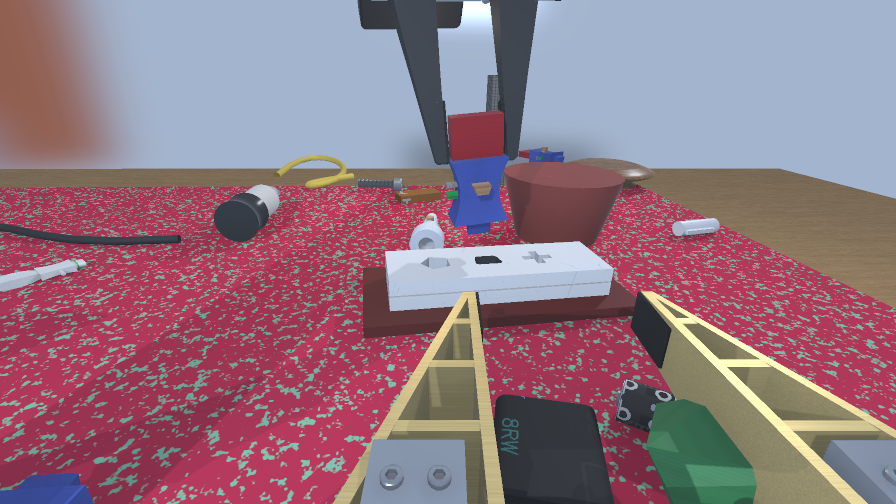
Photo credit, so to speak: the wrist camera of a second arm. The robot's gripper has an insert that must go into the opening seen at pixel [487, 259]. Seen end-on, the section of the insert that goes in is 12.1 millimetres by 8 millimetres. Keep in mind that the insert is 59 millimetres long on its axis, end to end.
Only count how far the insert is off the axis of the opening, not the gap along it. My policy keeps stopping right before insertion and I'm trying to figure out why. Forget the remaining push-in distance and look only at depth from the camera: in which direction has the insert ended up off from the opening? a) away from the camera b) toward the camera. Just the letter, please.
a
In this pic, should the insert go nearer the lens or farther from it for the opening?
Nearer
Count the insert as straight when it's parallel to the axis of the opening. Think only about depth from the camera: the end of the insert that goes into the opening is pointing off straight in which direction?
Away from the camera
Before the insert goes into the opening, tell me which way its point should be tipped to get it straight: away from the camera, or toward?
Toward
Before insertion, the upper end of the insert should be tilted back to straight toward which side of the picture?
Right
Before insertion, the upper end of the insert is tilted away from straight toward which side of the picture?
Left
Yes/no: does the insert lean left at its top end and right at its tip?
yes
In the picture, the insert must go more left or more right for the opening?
More right
